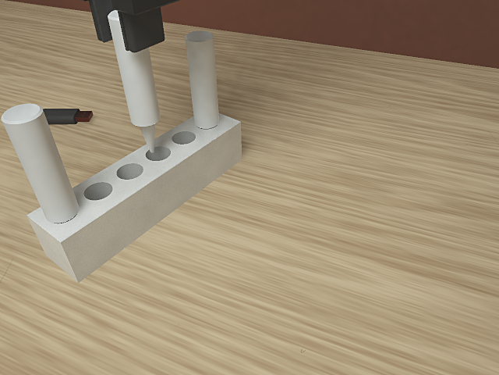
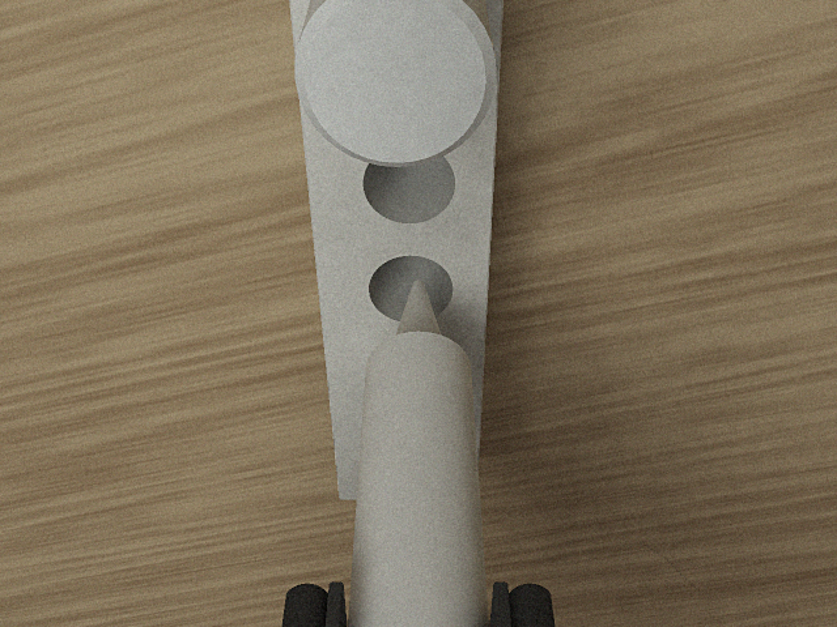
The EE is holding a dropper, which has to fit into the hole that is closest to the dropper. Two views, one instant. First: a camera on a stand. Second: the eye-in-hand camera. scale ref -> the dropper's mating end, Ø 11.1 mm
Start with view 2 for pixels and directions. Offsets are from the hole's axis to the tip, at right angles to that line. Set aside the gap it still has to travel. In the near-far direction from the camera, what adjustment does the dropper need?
Move it farther from the camera.
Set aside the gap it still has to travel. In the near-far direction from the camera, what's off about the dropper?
It's too near the camera.
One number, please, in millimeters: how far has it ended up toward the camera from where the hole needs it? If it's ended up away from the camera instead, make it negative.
+3.3 mm
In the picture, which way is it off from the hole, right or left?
right
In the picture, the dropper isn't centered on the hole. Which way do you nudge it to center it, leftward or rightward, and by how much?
Leftward, 1.5 mm
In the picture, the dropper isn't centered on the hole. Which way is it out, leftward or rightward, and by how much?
Rightward, 1.5 mm
